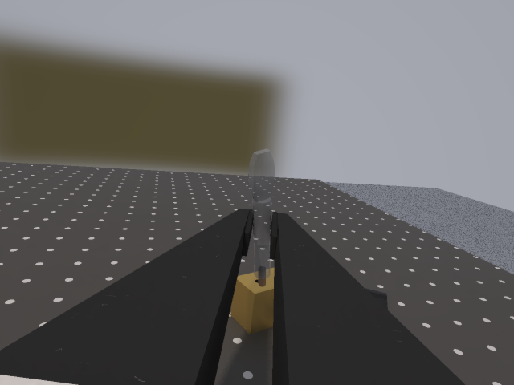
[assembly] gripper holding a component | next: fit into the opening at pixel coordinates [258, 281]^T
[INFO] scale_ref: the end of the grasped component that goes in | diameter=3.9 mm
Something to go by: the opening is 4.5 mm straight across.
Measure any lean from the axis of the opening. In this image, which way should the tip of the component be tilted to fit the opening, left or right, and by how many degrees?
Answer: Left, 5 degrees
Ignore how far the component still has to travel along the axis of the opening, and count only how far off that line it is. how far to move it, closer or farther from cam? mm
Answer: farther, 24.4 mm
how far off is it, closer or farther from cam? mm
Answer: closer, 24.4 mm
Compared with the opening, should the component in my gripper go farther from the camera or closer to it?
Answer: It should go farther from the camera.
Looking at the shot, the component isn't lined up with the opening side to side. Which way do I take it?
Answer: Left
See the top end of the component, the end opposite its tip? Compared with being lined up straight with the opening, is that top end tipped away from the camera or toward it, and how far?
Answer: Toward the camera, 16 degrees.
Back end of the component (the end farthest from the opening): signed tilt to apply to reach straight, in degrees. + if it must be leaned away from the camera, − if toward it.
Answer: 16°
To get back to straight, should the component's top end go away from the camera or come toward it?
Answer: Away
